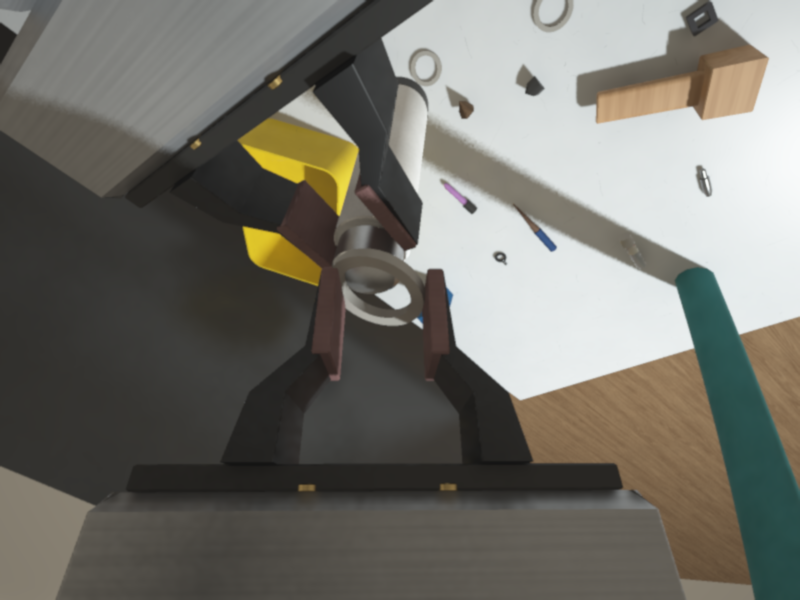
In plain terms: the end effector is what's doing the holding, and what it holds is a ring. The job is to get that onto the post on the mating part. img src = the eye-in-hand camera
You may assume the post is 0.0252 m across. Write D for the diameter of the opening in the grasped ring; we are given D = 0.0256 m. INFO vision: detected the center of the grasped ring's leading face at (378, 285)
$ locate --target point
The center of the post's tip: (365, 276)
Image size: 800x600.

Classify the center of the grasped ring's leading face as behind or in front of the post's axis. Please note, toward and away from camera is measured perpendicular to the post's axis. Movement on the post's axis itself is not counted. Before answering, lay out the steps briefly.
Leading end at (378, 285), post at (365, 276)
Gap along the axis ≈ 3.6 mm
Pushed straight on, it lands at (380, 277)
Its miss has a component of 2.2 px toward the viewer
Scale that way ≈ 1.67 px/mm
Offset = 2.2 / 1.67 = 1.3 mm
=> In front
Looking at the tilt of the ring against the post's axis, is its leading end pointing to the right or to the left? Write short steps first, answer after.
Leading end at (378, 285)
10 mm back along its center line: (369, 306)
If it were straight, that would be at (374, 309)
The difference has a component of 5.6 px to the left
At about 2.97 px/mm, that's 5.6 / 2.97 = 1.9 mm
Its tail end leans asin(1.9 / 10) = 11° that way, so its leading end points to the right
=> Right
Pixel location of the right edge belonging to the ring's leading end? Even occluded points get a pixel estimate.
(424, 301)
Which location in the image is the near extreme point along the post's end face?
(368, 258)
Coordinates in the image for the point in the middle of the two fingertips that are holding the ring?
(383, 288)
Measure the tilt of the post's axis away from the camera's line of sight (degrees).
53 degrees
